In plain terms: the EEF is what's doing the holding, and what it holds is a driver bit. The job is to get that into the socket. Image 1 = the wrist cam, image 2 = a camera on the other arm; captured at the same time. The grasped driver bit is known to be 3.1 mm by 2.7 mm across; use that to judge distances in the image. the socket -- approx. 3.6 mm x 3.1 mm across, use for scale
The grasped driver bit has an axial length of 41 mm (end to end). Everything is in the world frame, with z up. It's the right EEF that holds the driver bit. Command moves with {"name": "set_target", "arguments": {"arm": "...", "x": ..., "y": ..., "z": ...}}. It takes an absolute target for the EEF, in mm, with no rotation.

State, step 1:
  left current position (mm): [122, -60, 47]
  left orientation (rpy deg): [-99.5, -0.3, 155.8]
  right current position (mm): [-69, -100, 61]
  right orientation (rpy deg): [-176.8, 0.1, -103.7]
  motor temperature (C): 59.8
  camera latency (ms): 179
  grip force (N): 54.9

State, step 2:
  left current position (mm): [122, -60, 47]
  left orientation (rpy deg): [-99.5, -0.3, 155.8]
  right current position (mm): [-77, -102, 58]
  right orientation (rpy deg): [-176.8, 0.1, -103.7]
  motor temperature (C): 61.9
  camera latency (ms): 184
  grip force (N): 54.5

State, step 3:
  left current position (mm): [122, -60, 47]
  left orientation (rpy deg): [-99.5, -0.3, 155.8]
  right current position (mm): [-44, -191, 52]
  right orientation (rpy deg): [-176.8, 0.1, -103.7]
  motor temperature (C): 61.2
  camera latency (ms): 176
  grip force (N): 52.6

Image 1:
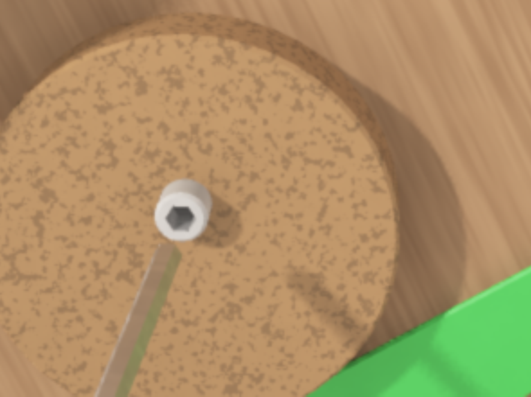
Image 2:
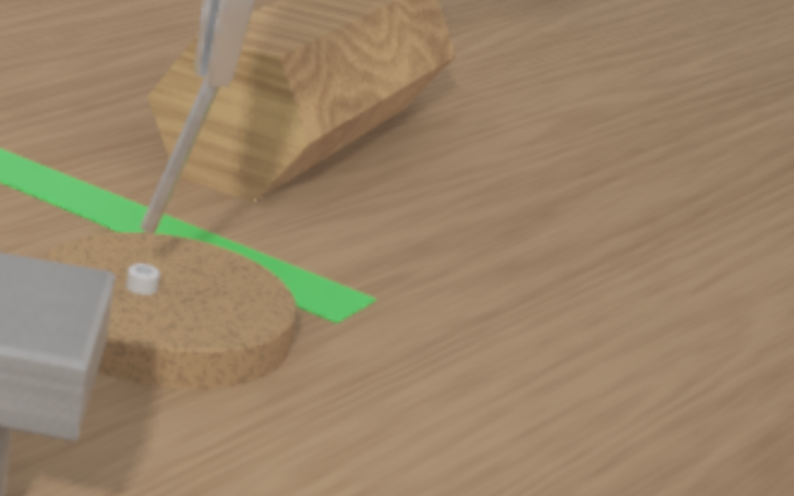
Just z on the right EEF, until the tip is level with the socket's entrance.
{"name": "set_target", "arguments": {"arm": "right", "x": -44, "y": -191, "z": 43}}
